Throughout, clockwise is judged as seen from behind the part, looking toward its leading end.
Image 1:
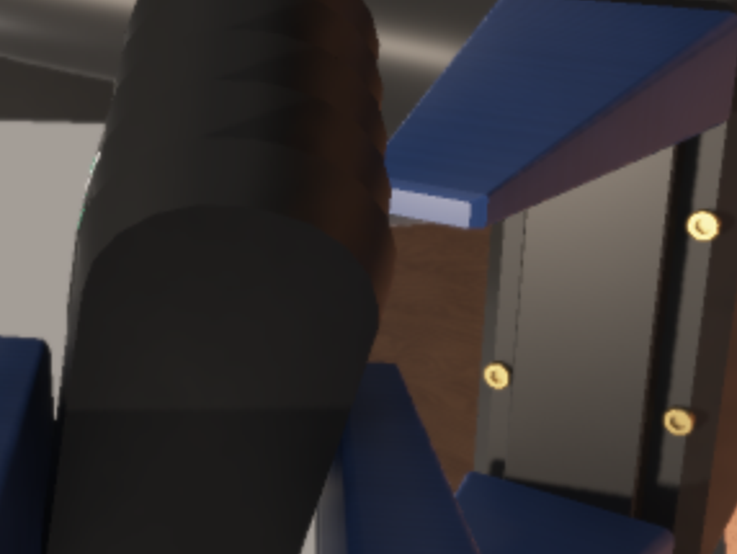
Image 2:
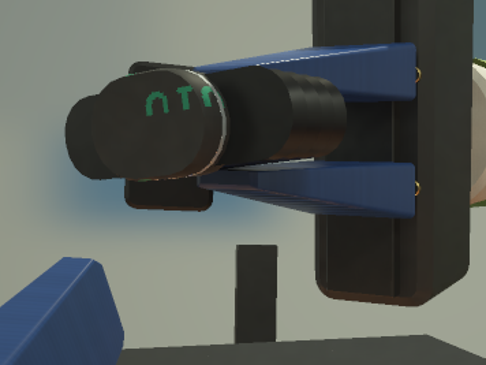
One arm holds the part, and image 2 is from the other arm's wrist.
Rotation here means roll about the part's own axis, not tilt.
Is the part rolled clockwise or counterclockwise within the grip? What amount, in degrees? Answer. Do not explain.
Clockwise, 7 degrees
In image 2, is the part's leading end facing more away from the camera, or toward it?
Toward
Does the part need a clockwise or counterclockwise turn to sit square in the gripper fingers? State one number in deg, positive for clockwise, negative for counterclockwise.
-7
